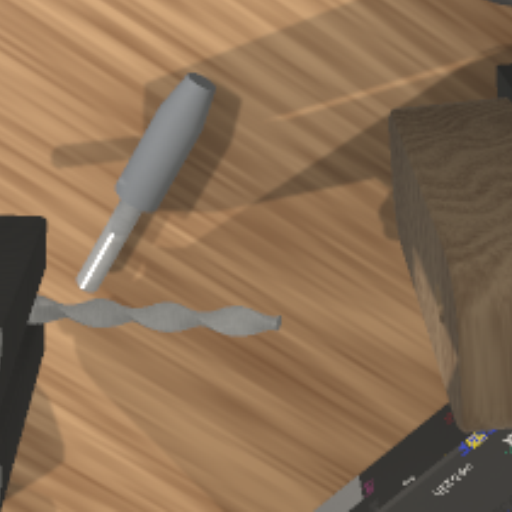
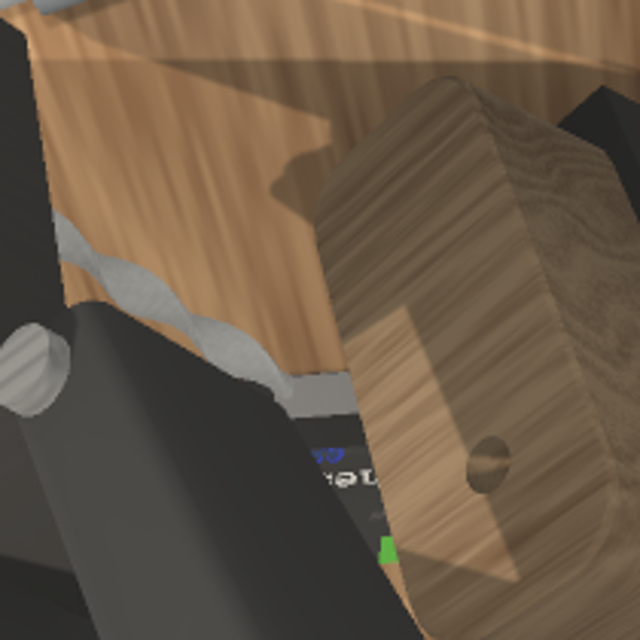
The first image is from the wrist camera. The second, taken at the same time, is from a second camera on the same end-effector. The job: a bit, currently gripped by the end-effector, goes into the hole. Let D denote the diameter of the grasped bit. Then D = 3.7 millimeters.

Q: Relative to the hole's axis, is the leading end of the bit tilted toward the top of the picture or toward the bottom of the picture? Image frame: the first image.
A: down
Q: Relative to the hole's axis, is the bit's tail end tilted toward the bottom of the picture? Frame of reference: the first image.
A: no
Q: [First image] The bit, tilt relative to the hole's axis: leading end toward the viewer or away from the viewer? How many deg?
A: 11° toward
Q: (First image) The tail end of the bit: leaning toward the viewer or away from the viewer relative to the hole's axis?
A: away
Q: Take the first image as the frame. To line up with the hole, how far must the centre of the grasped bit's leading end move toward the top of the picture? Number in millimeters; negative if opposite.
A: 0
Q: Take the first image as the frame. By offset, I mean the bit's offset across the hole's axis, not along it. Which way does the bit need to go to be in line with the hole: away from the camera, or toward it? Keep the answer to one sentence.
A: It needs to go toward the camera.
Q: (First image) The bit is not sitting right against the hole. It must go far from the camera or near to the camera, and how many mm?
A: Near to the camera, by 2 mm.
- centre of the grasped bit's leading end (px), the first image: [278, 323]
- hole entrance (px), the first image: [439, 303]
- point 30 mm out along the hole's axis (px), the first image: [201, 327]
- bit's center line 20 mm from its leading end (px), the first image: [129, 314]
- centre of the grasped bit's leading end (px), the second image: [286, 386]
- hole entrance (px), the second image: [487, 465]
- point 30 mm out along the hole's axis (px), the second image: [202, 350]
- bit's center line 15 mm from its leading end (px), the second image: [136, 290]
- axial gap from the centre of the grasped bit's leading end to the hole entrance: 20 mm
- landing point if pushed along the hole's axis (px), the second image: [474, 461]
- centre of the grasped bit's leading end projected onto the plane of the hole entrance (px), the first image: [438, 307]
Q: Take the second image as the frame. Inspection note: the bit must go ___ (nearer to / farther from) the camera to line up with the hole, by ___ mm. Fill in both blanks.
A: Nearer to, 2 mm
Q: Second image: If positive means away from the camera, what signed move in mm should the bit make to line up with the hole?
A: -2 mm
